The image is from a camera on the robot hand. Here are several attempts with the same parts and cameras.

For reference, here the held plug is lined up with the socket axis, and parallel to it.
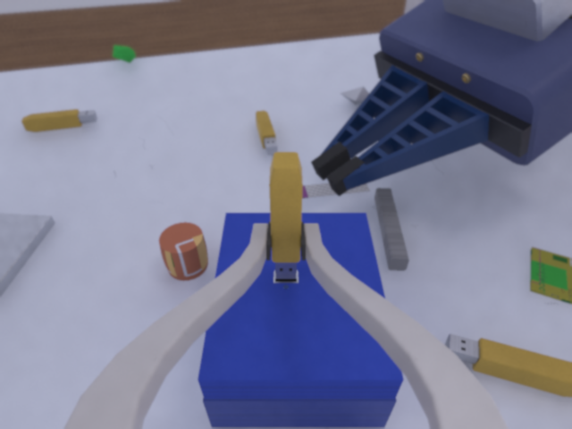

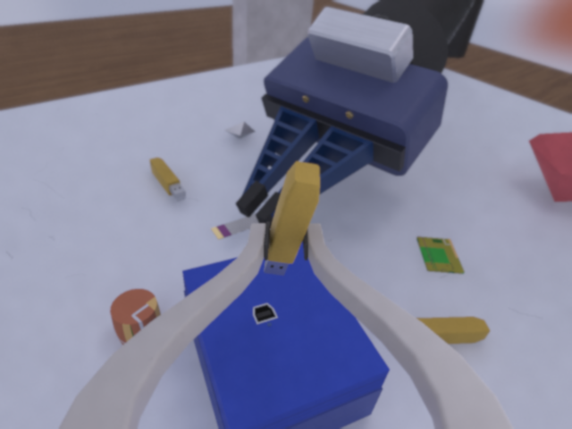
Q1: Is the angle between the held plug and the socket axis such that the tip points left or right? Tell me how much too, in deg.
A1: left, 8°
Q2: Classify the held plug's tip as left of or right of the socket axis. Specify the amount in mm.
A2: right, 2.9 mm
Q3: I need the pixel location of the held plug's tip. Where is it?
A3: [274, 266]
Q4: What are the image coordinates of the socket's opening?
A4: [263, 312]

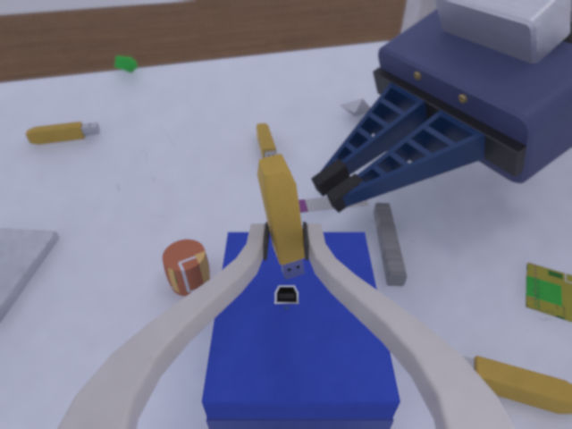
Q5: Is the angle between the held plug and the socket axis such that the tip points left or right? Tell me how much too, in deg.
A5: right, 7°
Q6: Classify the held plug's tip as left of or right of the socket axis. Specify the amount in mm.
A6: right, 2.2 mm
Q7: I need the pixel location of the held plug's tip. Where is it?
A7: [292, 270]
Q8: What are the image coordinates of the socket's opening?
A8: [286, 294]

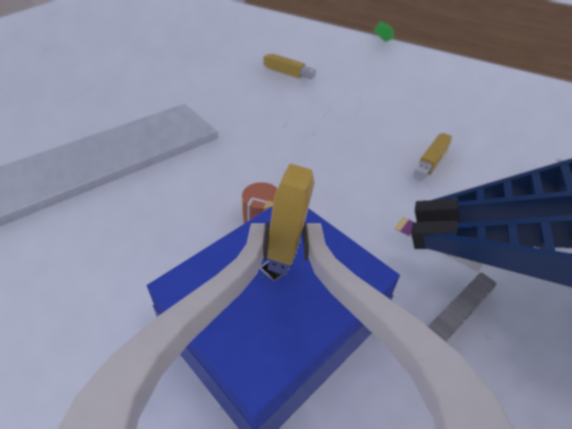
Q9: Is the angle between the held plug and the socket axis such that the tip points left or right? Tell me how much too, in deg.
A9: left, 4°
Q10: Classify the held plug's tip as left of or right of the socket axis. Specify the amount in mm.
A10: right, 2.2 mm
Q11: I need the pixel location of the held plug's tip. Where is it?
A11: [279, 265]
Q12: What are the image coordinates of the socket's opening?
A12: [274, 268]

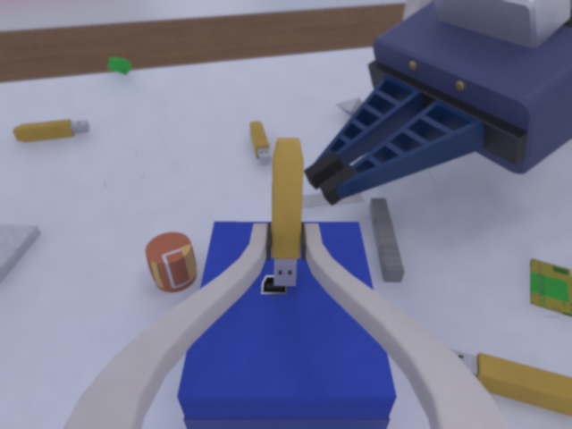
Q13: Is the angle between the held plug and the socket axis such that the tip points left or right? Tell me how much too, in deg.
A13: left, 2°
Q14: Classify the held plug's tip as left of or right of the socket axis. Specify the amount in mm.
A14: right, 3.9 mm
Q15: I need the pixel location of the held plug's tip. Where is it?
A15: [284, 281]
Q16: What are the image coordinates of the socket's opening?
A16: [274, 284]

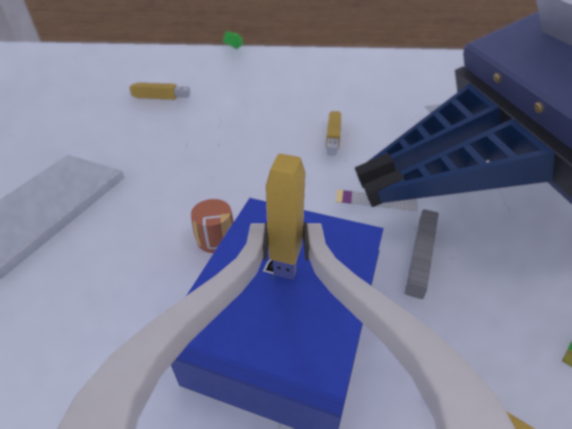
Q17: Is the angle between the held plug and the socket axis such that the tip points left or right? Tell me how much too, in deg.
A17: 0°
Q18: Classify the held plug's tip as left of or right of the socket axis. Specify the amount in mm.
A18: right, 3.2 mm
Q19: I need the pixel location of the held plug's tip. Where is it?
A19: [286, 270]
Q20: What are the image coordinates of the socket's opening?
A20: [278, 266]
